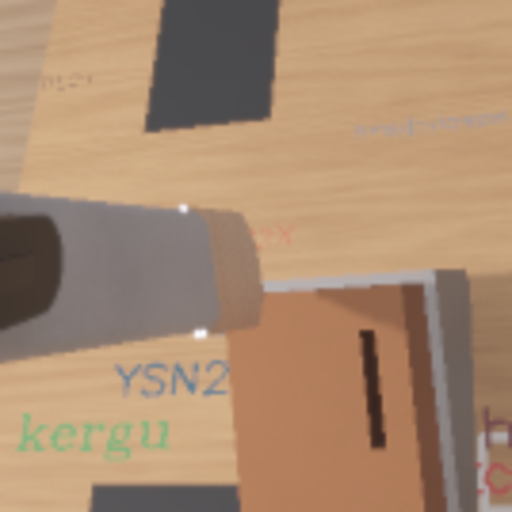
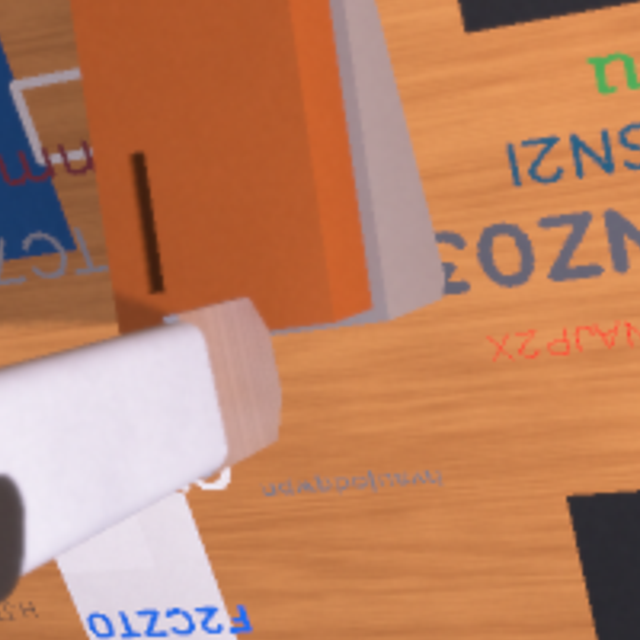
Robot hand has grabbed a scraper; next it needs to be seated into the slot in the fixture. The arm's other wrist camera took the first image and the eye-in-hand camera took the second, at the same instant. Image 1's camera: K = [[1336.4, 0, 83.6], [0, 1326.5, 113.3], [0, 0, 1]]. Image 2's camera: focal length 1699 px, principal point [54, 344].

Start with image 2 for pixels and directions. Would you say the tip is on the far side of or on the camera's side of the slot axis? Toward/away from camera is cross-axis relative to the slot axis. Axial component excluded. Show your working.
Image 2: tip at [272, 363], slot at [145, 223]
Image 1: tip at [258, 269], slot at [372, 389]
Let g be the gap along the axis, d the offset away from image 2's camera, and s the offset downward in image 2
s ≈ 24.0 mm
In image 2 it looks -15.9 mm out along the axis: 0.34 g + 0.93 d - 0.13 s = -15.9
In image 1 it looks 9.1 mm out along the axis: 0.21 g - 0.94 d - 0.27 s = 9.1
Solving: g = 4.8 mm, d = -15.5 mm
Answer: camera's side
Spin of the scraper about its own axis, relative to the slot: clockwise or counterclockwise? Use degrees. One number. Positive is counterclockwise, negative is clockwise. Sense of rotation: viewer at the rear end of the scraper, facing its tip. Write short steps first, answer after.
Across its tip, its midline runs from [266, 332] to [279, 394]
Matched to the slot, that would run from [268, 332] to [277, 394]
So it's rolled about 4° counterclockwise
Answer: +4
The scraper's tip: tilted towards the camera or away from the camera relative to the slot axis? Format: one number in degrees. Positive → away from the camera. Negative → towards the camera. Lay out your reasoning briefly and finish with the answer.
If it were straight, the scraper would be seen about 17° from end-on
It's seen about 17° from end-on
Its rear end leans 17 - 17 = 0°
Answer: 0
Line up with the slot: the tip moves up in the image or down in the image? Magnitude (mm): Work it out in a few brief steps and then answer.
Tip at [272, 363], slot at [145, 223]
Gap along the axis ≈ 4.8 mm
Pushed straight in, it lands at [281, 359]
Its miss has a component of 163.9 px down in the image
Scale that way ≈ 6.82 px/mm
Offset = 163.9 / 6.82 = 24.0 mm
Answer: 24.0 mm up
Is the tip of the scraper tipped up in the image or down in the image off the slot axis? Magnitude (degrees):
0°
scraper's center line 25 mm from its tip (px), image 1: [216, 270]
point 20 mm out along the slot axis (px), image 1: [348, 400]
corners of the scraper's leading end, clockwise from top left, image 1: [251, 245], [256, 244], [264, 293], [259, 294]
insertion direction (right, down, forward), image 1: [0.39, 0.10, 0.91]
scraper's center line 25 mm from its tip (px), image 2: [219, 384]
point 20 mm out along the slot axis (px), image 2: [96, 228]
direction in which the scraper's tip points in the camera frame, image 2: [0.39, -0.10, 0.91]
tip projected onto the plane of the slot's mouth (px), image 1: [265, 269]
